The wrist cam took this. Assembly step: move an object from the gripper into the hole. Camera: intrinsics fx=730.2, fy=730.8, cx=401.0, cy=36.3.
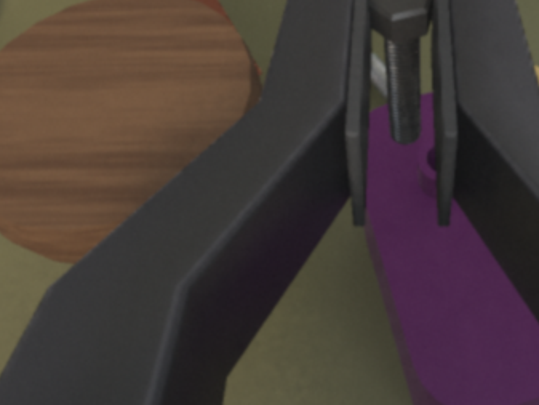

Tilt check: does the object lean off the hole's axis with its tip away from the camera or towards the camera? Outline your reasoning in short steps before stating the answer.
Tip at (405, 132)
30 mm back along its center line: (401, 19)
If it were straight, that would be at (398, 23)
The difference has a component of 4.6 px away from the camera
At about 4.81 px/mm, that's 4.6 / 4.81 = 1.0 mm
Its top leans asin(1.0 / 30) = 2° that way, so its tip points towards the camera
Final answer: towards
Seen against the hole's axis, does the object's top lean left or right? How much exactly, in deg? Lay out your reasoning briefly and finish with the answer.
Tip at (405, 132)
30 mm back along its center line: (401, 19)
If it were straight, that would be at (398, 23)
The difference has a component of 2.8 px right
At about 6.48 px/mm, that's 2.8 / 6.48 = 0.4 mm
Its top leans asin(0.4 / 30) = 1° that way, so its tip points left
Final answer: right, 1°
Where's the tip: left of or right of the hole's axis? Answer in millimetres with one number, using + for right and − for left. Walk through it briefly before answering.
Tip at (405, 132), hole at (443, 158)
Gap along the axis ≈ 9.6 mm
Pushed straight in, it lands at (407, 159)
Its miss has a component of 36.2 px left
Scale that way ≈ 5.14 px/mm
Offset = 36.2 / 5.14 = 7.0 mm
Final answer: -7.0
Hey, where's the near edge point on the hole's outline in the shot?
(444, 173)
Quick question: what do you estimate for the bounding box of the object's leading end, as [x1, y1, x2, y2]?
[390, 119, 420, 145]
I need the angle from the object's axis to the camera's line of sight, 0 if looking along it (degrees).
35°
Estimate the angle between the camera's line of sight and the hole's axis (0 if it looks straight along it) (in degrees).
32°
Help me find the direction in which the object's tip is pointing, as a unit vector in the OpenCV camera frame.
[0.03, 0.68, 0.73]
